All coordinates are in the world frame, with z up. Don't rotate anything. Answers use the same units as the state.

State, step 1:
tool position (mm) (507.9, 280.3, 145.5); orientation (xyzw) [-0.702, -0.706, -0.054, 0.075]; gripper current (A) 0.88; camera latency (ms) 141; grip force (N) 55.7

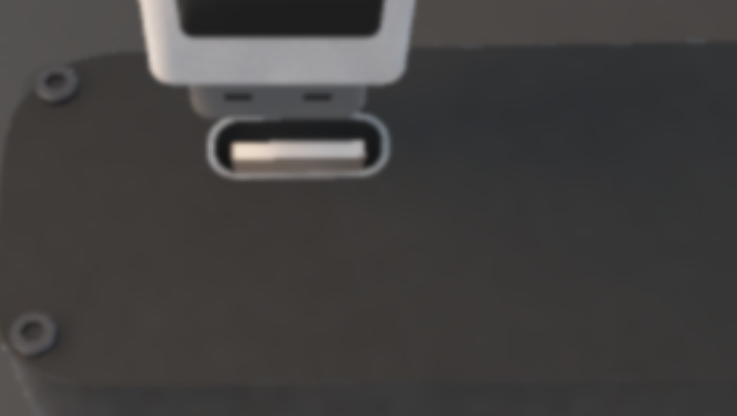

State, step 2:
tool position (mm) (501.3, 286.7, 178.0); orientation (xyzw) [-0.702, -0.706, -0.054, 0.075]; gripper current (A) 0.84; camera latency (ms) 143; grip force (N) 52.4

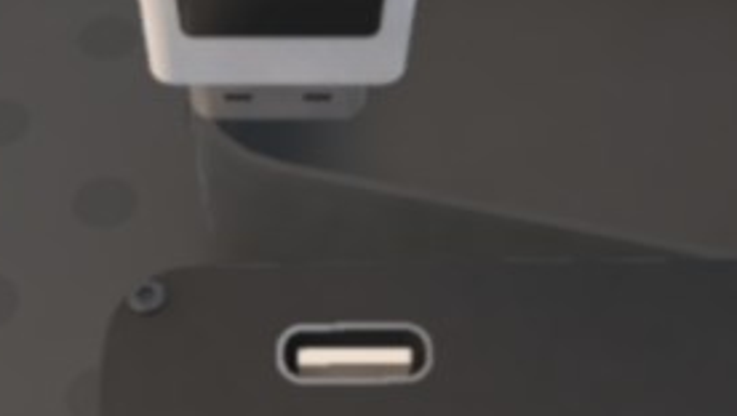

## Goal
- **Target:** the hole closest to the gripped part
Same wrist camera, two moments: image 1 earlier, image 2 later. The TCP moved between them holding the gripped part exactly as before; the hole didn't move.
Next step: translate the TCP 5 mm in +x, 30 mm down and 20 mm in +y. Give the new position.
(506.3, 306.7, 148.0)
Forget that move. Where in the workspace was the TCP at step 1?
(507.9, 280.3, 145.5)
